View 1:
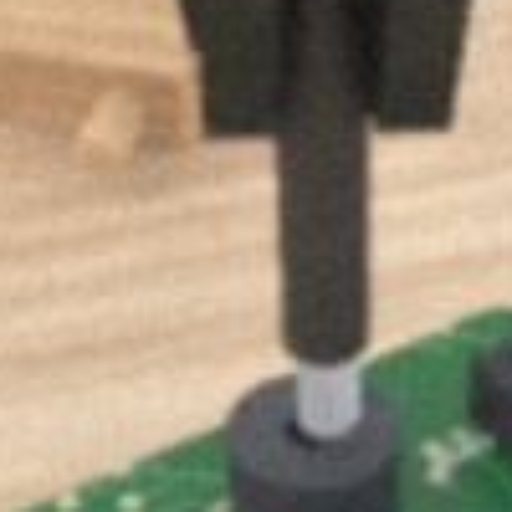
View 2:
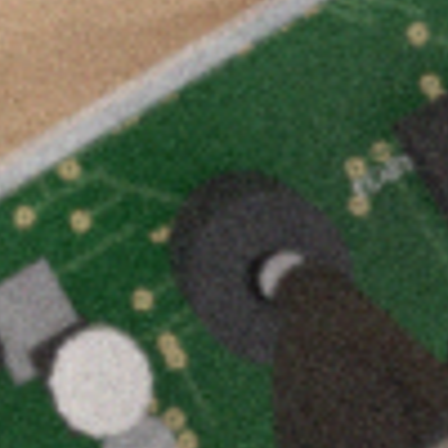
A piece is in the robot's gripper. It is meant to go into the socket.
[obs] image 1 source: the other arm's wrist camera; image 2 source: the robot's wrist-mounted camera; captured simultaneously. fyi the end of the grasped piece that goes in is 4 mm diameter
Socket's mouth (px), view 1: (313, 428)
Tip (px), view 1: (327, 419)
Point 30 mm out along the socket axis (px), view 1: (307, 76)
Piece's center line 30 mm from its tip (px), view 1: (322, 66)
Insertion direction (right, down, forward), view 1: [-0.02, 0.71, 0.70]
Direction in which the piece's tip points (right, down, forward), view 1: [-0.02, 0.71, 0.70]
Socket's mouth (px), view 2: (272, 278)
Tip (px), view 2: (287, 279)
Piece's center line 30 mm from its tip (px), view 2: (412, 404)
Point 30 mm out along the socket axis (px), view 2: (393, 402)
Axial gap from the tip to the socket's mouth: 0.7 mm
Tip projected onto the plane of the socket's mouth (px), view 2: (284, 277)
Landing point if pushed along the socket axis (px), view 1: (327, 426)

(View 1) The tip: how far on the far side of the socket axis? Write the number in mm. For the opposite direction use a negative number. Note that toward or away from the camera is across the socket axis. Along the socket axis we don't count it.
0.1

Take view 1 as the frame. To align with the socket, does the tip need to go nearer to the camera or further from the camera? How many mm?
Nearer, 0.1 mm

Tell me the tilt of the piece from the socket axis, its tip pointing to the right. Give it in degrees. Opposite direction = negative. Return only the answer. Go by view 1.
0

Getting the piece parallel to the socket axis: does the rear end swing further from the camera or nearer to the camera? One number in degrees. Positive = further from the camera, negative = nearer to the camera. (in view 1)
0
